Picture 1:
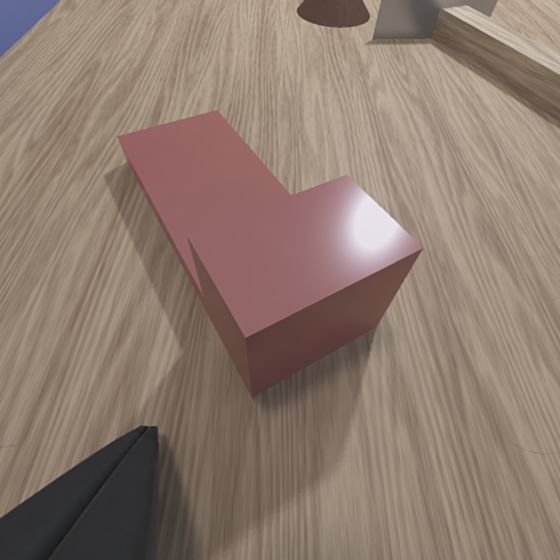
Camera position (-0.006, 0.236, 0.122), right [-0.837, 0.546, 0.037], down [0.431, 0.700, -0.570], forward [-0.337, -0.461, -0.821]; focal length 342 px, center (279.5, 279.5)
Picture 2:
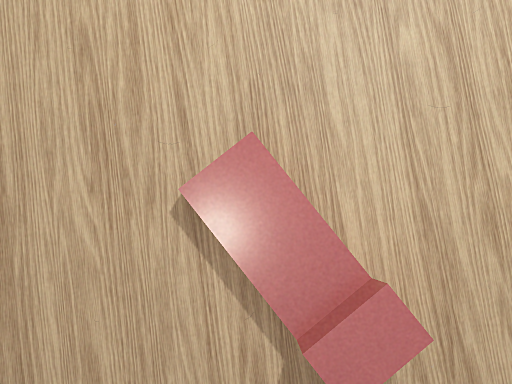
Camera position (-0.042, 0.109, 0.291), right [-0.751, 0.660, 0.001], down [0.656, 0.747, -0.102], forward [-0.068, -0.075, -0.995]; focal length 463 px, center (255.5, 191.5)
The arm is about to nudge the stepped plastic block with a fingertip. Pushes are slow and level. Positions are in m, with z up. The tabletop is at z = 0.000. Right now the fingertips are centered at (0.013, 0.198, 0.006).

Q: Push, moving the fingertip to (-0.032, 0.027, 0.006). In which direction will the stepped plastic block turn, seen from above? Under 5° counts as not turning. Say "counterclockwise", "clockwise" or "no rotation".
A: no rotation

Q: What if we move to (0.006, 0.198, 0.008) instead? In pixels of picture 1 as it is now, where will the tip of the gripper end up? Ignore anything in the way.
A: (169, 418)

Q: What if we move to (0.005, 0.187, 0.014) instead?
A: (152, 380)

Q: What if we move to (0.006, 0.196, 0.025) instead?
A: (151, 399)

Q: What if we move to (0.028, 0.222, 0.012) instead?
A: (122, 549)

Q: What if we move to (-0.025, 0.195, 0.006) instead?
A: (249, 363)
